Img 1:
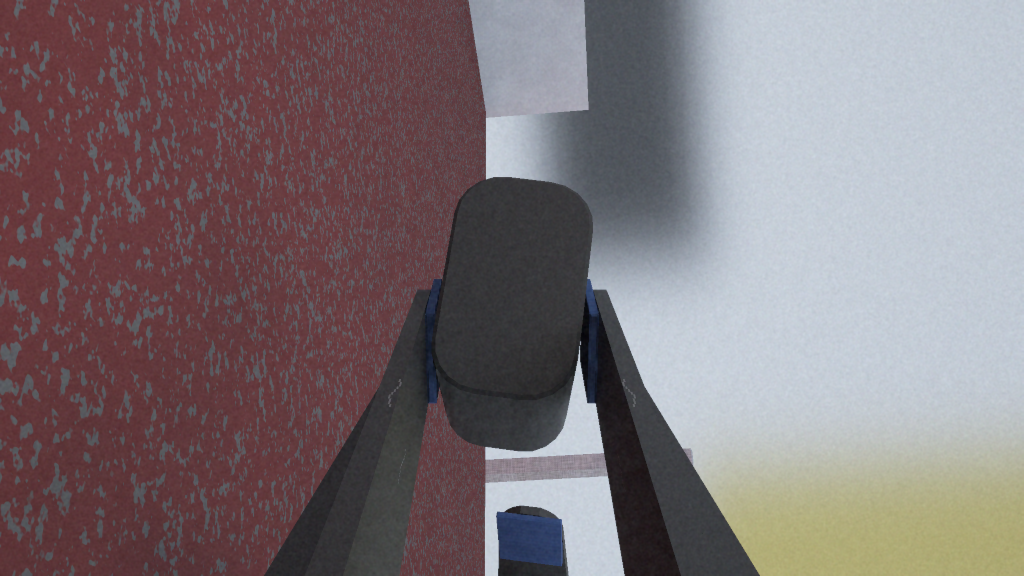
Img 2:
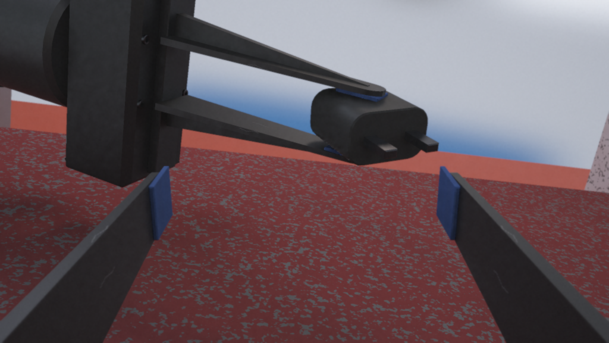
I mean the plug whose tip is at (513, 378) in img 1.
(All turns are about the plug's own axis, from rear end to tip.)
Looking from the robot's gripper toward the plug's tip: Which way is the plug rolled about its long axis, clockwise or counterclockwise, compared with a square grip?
clockwise

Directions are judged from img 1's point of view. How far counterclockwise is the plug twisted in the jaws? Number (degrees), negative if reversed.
-8

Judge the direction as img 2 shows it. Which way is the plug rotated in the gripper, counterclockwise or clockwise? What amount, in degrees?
counterclockwise, 8°

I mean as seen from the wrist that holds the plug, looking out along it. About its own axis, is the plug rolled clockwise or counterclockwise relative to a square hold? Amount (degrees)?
clockwise, 8°
